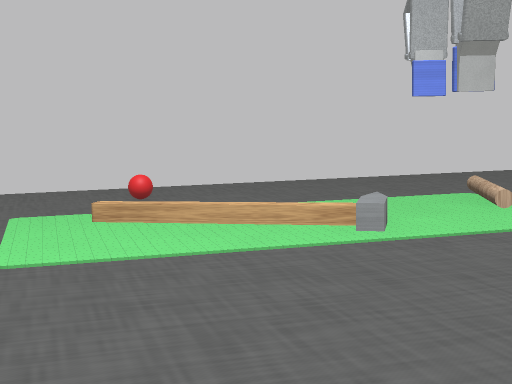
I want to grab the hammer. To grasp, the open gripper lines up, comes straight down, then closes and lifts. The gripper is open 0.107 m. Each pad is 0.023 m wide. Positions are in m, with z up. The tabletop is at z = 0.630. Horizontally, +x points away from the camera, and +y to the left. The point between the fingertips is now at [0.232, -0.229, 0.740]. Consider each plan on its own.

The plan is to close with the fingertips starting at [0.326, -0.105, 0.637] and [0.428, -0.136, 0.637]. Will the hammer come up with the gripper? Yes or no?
Yes

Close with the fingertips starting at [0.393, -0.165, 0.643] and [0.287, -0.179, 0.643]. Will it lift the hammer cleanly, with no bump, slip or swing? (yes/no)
yes

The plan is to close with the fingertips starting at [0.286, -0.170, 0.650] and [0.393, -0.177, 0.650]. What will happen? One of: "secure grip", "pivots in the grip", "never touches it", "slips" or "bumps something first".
slips
